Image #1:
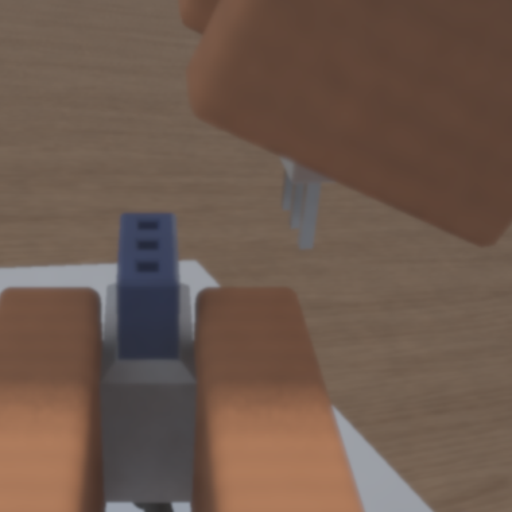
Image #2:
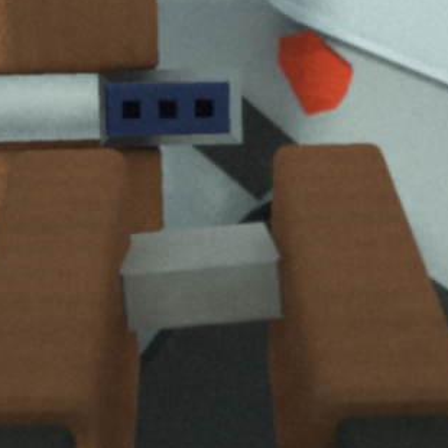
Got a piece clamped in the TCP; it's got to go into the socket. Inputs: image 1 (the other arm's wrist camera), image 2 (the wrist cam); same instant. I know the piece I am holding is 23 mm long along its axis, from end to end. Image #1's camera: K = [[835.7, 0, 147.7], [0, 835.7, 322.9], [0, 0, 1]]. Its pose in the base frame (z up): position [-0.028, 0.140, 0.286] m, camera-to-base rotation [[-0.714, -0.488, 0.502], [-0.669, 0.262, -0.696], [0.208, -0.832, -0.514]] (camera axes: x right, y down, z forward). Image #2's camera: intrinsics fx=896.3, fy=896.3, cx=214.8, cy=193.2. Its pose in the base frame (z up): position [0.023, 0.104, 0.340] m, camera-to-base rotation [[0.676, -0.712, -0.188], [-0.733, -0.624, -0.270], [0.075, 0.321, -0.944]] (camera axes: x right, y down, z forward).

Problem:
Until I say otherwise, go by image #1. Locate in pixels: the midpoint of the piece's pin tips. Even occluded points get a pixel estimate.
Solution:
(295,225)
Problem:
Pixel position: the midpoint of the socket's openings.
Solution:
(148,243)
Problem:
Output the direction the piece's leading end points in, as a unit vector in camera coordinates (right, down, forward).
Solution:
[0.00, 0.82, 0.57]
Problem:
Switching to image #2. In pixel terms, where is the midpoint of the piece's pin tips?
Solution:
(201,239)
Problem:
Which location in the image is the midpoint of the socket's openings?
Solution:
(167,109)
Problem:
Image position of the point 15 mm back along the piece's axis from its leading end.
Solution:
(201,271)
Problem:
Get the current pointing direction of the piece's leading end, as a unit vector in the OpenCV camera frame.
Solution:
[-0.02, -0.12, 0.99]
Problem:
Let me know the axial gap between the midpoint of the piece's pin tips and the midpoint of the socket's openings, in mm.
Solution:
0.2
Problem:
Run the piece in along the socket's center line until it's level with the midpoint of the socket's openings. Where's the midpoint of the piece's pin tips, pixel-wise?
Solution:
(201,239)
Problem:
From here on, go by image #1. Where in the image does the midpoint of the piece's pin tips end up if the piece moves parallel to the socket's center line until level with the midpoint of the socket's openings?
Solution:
(295,227)
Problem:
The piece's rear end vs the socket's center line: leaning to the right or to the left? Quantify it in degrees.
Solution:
0 deg
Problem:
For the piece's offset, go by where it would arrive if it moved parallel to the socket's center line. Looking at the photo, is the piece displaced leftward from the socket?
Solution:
No
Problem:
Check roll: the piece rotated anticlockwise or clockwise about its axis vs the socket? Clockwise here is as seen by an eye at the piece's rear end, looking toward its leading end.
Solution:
anticlockwise
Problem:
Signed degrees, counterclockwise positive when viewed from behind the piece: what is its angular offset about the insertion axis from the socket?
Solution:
+4
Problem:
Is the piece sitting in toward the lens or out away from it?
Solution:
out
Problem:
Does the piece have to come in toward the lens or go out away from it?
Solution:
in
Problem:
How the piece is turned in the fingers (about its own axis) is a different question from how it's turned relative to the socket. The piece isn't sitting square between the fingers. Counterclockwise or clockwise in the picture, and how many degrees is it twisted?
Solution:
Counterclockwise, 4°
